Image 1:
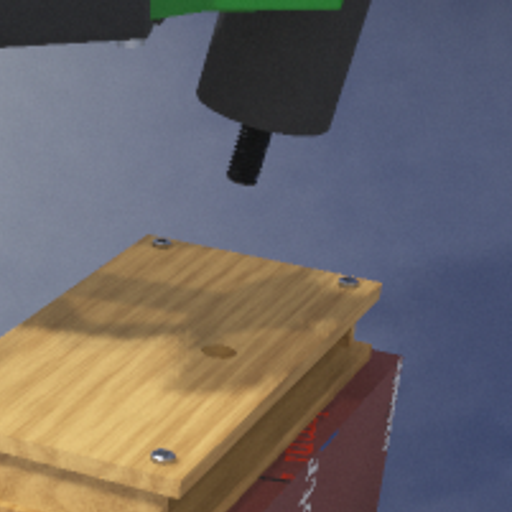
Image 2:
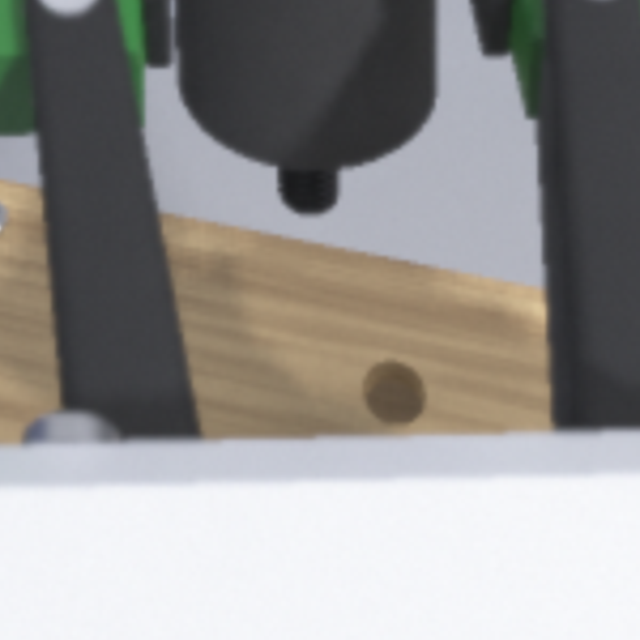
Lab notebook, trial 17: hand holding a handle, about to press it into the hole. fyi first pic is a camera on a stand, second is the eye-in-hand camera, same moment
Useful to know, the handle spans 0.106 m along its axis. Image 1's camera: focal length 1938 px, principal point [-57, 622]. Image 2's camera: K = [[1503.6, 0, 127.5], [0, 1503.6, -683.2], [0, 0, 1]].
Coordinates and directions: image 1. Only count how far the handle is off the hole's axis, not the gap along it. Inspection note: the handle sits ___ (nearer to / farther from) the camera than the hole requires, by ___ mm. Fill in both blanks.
Farther from, 8.6 mm
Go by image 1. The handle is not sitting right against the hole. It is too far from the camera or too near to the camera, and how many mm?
Too far from the camera, by 8.6 mm.
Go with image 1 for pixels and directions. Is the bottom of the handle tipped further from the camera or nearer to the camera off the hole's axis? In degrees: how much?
Further, 1.3°
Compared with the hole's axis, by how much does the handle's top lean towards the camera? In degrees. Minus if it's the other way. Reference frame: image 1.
1.3
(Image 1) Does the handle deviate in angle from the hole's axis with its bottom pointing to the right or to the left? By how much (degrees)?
Left, 10.0°
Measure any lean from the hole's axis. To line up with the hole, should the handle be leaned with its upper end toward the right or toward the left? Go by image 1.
Its upper end should be leaned toward the left.
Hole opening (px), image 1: [219, 351]
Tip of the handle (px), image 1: [241, 179]
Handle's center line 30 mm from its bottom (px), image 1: [291, 16]
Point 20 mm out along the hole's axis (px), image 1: [231, 248]
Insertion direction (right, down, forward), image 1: [-0.04, 0.86, 0.51]
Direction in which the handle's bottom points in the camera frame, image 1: [-0.21, 0.82, 0.54]
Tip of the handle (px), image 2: [308, 194]
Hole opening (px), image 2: [394, 392]
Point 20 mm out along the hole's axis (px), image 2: [396, 259]
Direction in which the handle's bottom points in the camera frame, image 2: [0.04, 0.98, 0.20]
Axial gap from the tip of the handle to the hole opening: 30.0 mm
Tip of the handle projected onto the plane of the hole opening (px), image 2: [311, 398]
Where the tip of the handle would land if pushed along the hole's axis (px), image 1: [222, 334]
